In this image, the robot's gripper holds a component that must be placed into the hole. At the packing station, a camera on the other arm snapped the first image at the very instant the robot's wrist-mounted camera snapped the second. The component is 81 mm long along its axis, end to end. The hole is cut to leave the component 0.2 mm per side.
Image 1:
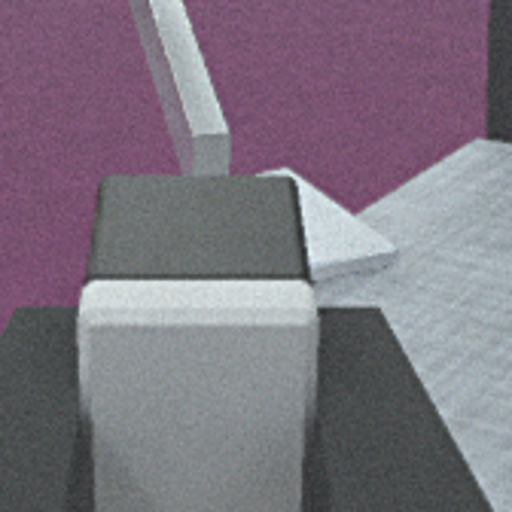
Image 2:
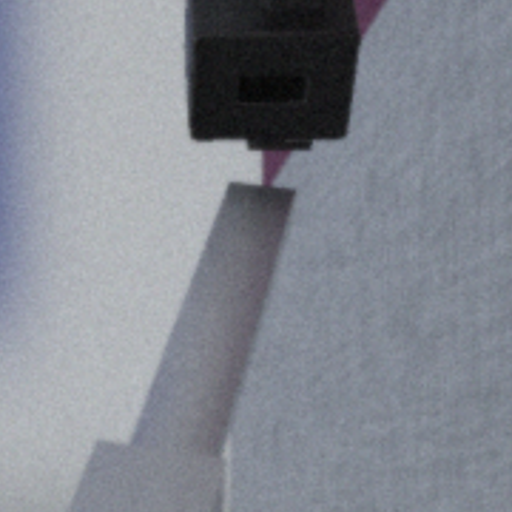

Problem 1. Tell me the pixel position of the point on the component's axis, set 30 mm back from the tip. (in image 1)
[156, 8]

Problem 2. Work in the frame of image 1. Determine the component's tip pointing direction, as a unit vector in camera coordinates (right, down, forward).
[0.19, 0.65, -0.74]

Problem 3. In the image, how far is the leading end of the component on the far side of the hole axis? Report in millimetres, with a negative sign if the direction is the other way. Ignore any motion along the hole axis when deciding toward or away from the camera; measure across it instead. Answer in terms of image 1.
-2.6

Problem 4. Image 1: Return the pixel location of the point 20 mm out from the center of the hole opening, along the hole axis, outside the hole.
[198, 194]

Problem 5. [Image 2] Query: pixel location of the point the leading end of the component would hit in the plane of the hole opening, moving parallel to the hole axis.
[251, 98]

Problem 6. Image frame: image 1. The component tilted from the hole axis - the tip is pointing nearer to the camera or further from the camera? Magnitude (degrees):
further, 14°

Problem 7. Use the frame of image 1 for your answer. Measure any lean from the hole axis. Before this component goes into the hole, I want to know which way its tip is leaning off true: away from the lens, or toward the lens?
Away from the lens

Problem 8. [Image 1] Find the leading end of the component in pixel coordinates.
[210, 170]

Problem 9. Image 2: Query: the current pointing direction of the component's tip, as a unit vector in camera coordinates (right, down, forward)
[0.23, -0.64, 0.73]

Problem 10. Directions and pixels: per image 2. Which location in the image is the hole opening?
[272, 90]

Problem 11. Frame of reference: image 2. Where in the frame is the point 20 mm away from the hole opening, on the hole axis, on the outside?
[284, 192]

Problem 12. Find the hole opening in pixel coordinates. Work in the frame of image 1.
[198, 289]

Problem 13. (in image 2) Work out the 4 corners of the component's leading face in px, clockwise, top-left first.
[228, 180], [297, 189], [294, 216], [226, 207]

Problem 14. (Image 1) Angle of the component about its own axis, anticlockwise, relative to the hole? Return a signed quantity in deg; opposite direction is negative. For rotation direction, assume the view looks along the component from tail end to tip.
0

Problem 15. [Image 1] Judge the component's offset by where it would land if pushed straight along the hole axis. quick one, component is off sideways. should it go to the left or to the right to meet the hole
to the left

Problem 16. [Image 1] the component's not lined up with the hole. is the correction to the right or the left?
to the left

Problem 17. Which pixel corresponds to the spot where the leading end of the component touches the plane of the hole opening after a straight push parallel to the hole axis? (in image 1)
[212, 261]

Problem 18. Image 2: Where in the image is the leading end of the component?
[261, 198]

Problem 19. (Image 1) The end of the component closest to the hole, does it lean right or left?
It leans right.

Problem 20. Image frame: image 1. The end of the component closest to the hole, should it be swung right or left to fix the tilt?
It should be swung left.
